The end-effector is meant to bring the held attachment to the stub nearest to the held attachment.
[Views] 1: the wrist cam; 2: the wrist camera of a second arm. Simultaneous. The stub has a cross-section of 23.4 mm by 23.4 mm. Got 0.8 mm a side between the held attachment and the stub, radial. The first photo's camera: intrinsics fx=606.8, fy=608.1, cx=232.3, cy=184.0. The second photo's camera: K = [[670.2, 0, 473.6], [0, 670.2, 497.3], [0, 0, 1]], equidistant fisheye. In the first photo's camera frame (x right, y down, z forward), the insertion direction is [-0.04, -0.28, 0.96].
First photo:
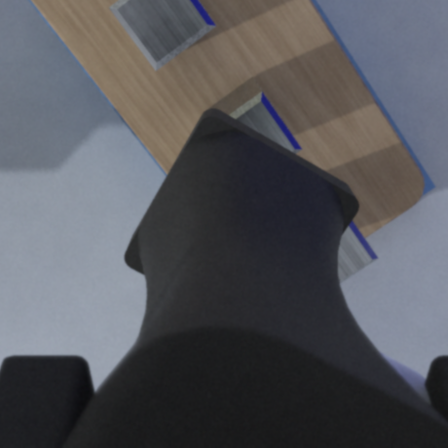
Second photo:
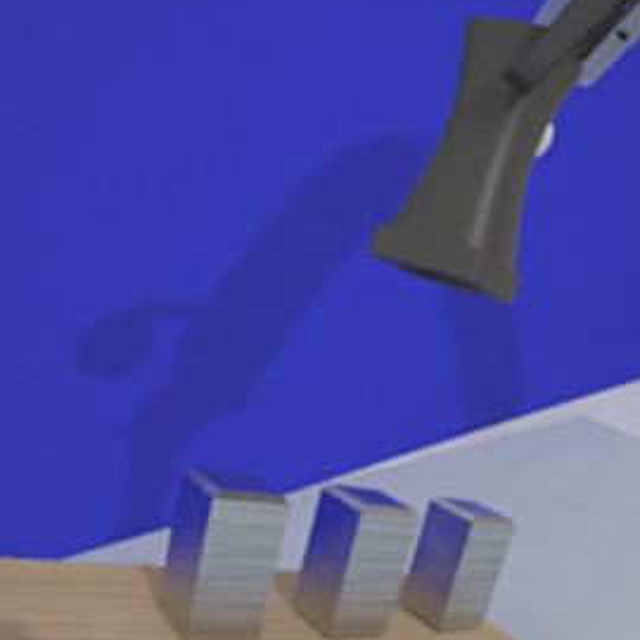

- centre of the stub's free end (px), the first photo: (253, 143)
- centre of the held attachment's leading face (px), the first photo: (239, 217)
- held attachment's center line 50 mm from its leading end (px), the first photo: (243, 346)
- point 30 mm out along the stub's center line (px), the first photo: (261, 166)
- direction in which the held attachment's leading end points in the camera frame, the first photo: [0.00, -0.29, 0.96]
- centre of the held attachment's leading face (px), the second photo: (441, 279)
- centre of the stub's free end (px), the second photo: (372, 496)
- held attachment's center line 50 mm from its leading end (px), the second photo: (494, 128)
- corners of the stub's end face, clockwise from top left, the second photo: (331, 483), (378, 489), (413, 509), (365, 504)
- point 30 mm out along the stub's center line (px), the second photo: (399, 405)
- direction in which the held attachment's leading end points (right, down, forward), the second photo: [-0.31, 0.93, 0.20]
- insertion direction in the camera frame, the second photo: [-0.30, 0.94, 0.16]
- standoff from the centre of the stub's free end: 70 mm
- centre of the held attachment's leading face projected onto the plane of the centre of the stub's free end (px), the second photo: (373, 502)
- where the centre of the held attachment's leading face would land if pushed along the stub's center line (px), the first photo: (228, 144)
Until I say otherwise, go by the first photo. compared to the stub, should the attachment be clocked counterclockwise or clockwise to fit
clockwise
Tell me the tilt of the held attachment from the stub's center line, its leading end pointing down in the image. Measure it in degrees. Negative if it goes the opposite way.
-1
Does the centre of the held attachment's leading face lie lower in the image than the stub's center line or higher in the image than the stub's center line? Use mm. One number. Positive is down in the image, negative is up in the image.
0
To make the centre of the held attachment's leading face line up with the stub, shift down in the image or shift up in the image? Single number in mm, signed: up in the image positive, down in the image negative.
0
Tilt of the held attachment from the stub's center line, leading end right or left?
right
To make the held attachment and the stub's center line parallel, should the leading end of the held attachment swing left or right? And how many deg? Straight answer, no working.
left, 2°
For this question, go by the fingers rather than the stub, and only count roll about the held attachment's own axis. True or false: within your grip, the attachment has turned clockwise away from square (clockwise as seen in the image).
True
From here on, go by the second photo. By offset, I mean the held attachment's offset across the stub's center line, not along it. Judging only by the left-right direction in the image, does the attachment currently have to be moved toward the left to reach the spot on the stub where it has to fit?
Yes
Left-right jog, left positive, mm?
1 mm
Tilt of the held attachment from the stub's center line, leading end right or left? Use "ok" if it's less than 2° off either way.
ok
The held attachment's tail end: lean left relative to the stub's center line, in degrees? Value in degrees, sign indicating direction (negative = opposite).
-1
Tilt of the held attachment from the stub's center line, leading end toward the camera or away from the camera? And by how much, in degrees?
away, 2°
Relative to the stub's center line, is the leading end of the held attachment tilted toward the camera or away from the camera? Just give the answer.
away
